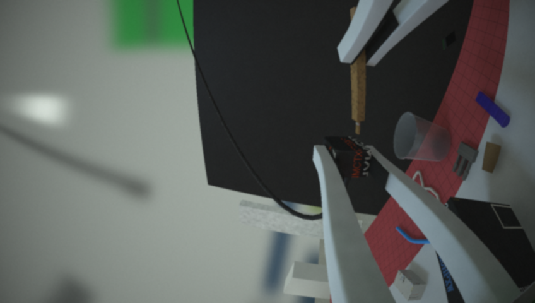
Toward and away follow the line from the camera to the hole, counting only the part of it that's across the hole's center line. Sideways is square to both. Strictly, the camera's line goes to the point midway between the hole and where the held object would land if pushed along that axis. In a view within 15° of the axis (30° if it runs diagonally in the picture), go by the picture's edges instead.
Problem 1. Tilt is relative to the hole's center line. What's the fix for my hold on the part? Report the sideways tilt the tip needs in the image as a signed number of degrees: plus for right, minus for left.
-3°
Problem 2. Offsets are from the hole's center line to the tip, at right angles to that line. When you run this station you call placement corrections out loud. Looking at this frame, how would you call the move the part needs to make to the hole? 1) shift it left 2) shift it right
1
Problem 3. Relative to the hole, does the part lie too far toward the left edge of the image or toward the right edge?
It lies too far toward the right edge.
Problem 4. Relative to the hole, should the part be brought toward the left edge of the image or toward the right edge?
It should be brought toward the left edge.
